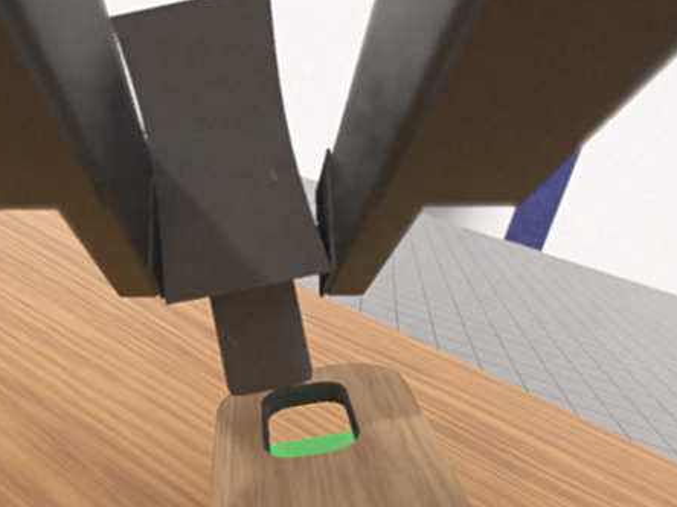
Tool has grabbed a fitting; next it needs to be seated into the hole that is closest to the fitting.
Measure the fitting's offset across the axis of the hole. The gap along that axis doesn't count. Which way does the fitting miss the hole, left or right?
left
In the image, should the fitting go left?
No
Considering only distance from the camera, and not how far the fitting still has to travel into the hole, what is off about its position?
It is too close to the camera
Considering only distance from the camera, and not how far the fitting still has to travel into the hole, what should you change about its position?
Move it farther from the camera
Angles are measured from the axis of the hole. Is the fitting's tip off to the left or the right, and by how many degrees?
The right, 1.6°
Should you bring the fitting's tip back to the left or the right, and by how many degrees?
The left, 1.6°
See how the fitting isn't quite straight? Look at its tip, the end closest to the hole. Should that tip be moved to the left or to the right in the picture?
Left
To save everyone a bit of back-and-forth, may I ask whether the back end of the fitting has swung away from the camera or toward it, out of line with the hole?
Away
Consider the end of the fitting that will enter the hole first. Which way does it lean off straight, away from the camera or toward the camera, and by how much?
Toward the camera, 16.5°
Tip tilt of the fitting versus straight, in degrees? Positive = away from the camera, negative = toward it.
-16.5°
